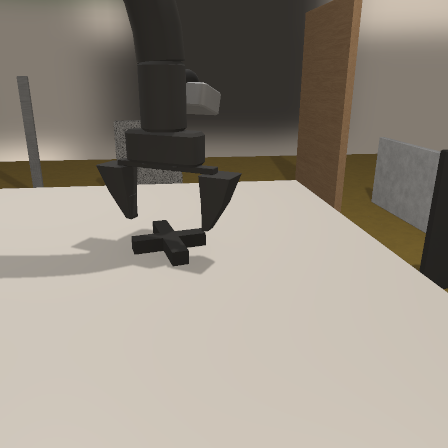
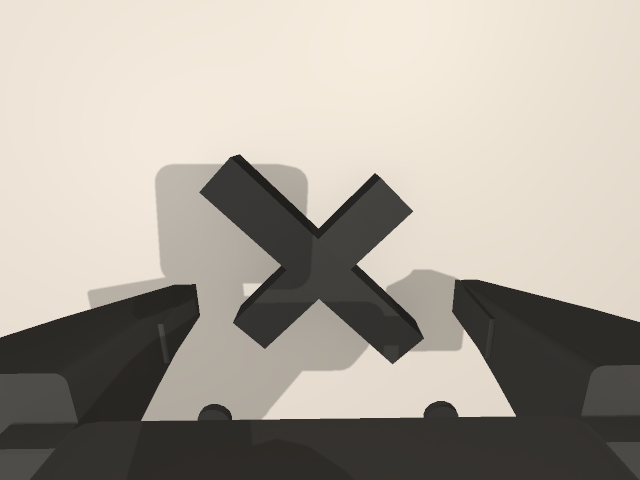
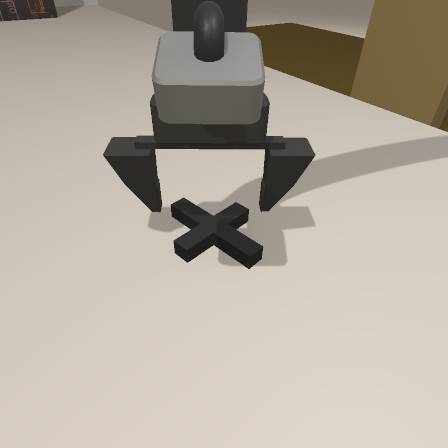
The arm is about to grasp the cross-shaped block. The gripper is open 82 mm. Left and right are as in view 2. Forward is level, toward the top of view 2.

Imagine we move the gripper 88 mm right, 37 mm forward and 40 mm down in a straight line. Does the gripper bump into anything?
Yes.
